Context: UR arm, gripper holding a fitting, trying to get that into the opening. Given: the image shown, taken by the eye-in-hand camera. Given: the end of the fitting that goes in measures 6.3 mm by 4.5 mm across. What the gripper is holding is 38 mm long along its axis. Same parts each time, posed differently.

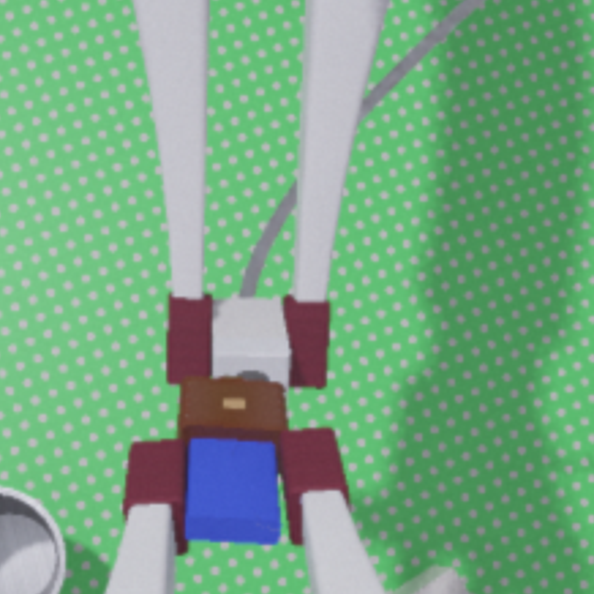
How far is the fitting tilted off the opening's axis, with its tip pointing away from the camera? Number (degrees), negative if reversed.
-1.4
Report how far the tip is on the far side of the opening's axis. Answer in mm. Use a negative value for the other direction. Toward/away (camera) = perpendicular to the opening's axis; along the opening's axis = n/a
-3.4
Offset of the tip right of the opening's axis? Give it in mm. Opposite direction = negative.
-3.3

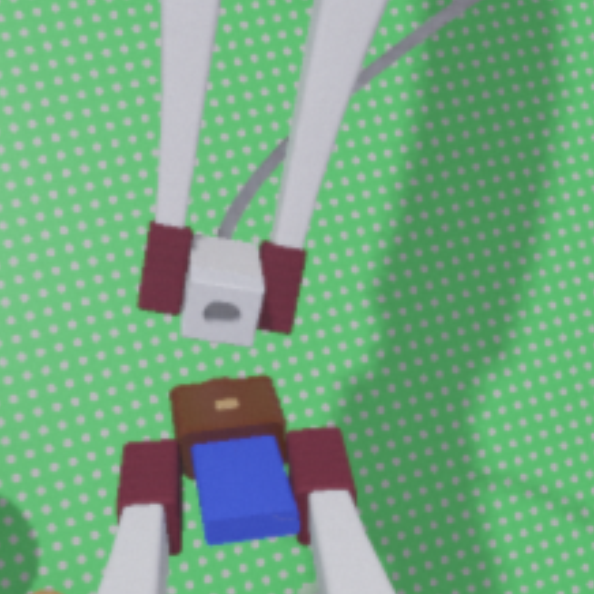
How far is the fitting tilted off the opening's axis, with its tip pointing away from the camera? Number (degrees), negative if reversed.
-1.1
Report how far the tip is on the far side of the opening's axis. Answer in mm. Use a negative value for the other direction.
5.9
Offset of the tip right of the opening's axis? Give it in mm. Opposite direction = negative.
-1.1
